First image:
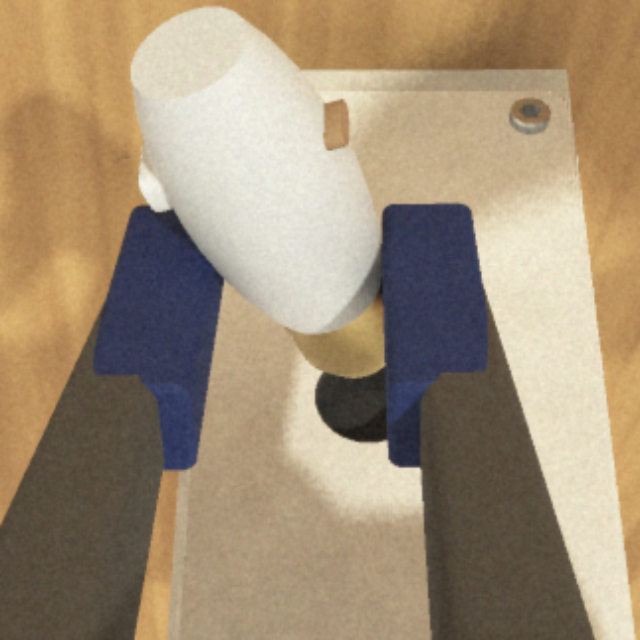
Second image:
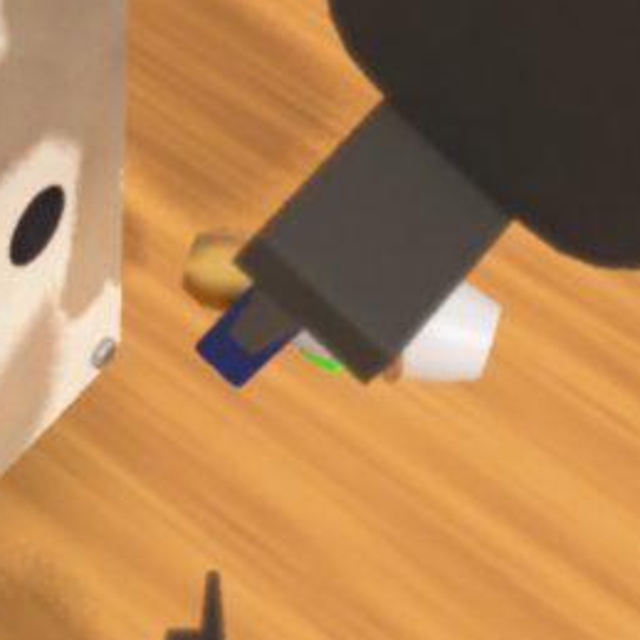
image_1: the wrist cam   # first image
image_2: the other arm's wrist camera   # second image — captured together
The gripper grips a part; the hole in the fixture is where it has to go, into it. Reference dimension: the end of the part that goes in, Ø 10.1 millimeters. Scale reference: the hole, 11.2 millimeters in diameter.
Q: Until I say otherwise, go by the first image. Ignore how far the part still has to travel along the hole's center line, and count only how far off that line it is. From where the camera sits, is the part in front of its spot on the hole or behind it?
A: in front
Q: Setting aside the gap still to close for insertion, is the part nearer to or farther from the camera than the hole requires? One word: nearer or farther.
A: nearer
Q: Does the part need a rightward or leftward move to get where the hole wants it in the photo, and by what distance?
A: Rightward, 0.7 mm
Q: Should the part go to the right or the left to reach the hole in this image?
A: The right
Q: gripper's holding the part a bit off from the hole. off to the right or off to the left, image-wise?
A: to the left
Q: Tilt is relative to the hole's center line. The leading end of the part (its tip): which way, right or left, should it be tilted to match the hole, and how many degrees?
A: Left, 19.0°
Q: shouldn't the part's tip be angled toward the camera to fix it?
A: no
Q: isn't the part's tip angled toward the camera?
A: yes
